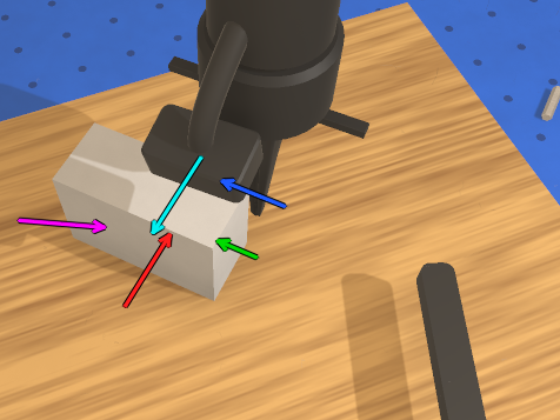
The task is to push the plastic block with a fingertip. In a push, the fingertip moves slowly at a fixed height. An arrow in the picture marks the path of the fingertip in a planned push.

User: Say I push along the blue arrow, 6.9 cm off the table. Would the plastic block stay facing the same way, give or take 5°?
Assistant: No
